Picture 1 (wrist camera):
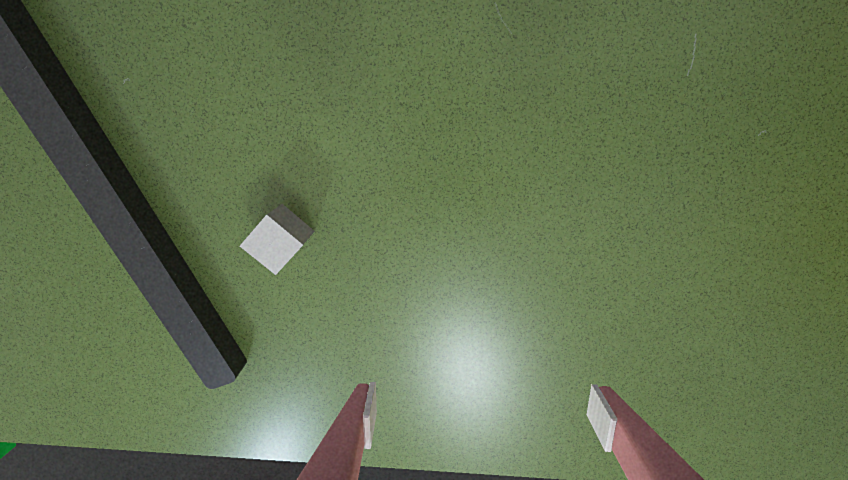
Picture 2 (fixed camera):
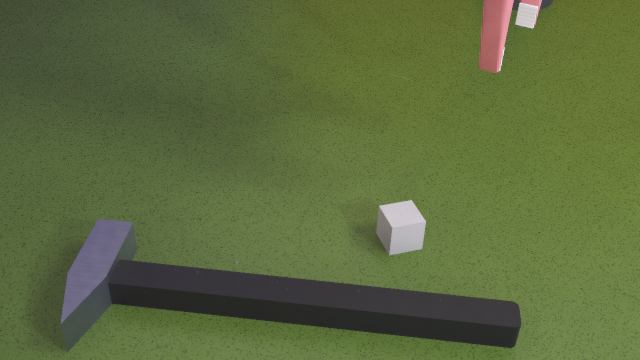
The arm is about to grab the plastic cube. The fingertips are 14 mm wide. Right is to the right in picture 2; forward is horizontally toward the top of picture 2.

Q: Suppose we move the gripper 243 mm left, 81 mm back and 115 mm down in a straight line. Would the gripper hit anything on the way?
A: Yes
